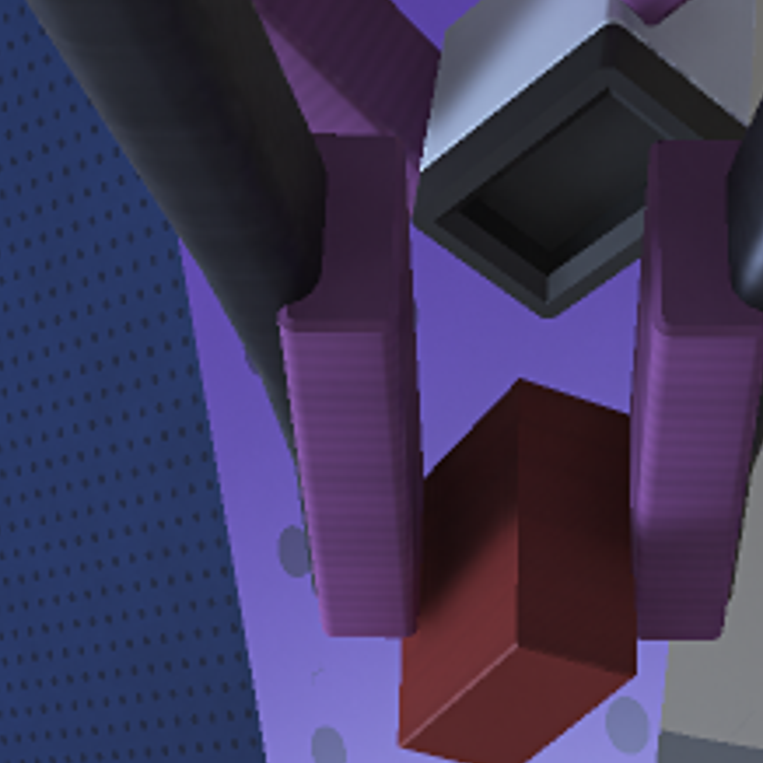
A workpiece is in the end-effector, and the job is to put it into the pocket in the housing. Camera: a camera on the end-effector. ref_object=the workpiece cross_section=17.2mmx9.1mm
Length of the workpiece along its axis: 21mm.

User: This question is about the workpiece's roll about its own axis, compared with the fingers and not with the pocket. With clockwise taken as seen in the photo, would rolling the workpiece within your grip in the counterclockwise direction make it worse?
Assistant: No
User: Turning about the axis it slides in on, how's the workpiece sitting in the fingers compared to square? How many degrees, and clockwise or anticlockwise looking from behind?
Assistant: 28.6 degrees clockwise
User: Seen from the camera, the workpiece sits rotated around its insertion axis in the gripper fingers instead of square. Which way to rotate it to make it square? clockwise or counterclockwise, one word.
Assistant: counterclockwise
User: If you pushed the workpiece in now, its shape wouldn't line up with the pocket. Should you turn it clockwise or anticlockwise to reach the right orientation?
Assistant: Turn it clockwise.
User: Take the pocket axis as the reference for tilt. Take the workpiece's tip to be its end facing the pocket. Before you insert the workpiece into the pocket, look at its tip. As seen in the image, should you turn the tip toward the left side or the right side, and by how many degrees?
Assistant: The right side, 5.6 degrees
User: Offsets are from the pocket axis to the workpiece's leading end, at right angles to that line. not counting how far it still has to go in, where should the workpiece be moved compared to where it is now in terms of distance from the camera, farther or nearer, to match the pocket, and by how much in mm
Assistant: farther, 2 mm
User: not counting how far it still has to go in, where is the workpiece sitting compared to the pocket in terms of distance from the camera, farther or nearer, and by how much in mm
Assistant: nearer, 2 mm
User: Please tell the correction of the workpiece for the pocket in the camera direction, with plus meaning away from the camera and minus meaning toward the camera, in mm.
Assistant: +2 mm
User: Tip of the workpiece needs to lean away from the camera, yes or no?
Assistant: Yes
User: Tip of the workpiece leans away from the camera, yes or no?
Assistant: No
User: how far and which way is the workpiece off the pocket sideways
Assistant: 2 mm left
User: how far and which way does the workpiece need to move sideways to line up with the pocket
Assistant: 2 mm right
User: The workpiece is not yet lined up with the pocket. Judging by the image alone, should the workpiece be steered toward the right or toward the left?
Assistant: Toward the right
